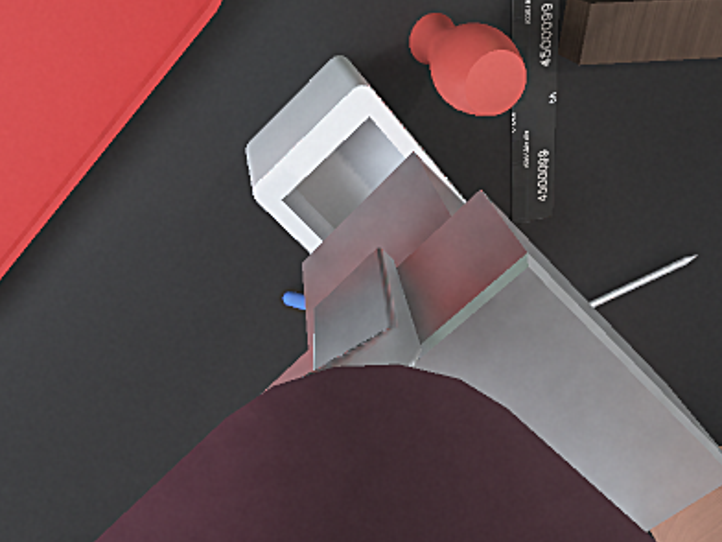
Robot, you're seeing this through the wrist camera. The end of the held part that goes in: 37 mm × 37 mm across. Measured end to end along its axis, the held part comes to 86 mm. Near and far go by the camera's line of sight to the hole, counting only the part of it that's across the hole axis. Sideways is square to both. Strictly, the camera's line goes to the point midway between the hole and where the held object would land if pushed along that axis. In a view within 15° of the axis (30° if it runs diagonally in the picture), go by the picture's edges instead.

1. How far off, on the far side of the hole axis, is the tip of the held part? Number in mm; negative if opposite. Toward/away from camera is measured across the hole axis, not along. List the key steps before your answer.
Tip at (407, 258), hole at (361, 199)
Gap along the axis ≈ 63.6 mm
Pushed straight in, it lands at (360, 172)
Its miss has a component of 24.5 px nearer to the camera
Scale that way ≈ 2.92 px/mm
Offset = 24.5 / 2.92 = 8.4 mm
=> -8.4

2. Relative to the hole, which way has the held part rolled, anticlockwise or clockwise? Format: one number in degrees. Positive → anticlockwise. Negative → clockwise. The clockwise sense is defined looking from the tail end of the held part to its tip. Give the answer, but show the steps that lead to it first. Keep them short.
Across its tip, its midline runs from (354, 307) to (465, 204)
Matched to the hole, that would run from (350, 304) to (468, 207)
So it's rolled about 4° anticlockwise
=> 4

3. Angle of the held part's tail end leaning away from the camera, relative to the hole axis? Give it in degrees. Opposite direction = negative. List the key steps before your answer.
If it were straight, the held part would be seen about 29° from end-on
It's seen about 25° from end-on
Its tail end leans 29 - 25 = 4° nearer to the camera, so its tip points further from the camera
=> -4

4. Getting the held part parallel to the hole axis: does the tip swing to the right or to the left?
left

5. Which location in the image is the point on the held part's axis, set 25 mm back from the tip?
(424, 303)

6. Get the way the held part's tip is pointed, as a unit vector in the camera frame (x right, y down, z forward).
[-0.01, -0.55, 0.84]

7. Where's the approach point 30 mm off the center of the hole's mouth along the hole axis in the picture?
(380, 237)

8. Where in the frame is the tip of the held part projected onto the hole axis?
(407, 291)
